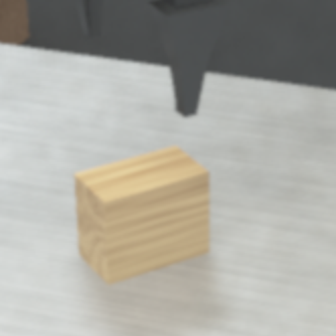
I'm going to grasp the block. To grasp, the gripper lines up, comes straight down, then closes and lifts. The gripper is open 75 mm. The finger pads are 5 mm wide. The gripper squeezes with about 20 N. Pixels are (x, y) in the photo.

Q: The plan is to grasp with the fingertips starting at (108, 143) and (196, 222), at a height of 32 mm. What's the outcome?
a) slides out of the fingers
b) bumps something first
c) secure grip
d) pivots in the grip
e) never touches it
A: c
